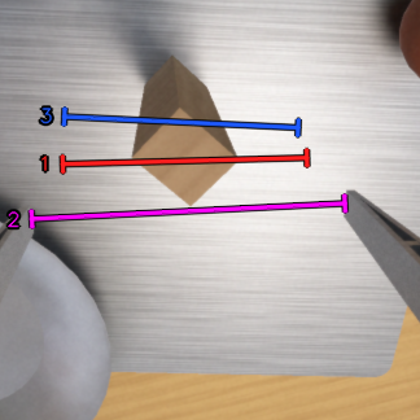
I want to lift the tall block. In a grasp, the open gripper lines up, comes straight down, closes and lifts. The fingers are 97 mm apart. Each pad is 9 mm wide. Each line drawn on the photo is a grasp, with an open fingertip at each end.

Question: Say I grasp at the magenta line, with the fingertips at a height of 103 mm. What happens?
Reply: The fingers miss it, and close on air.
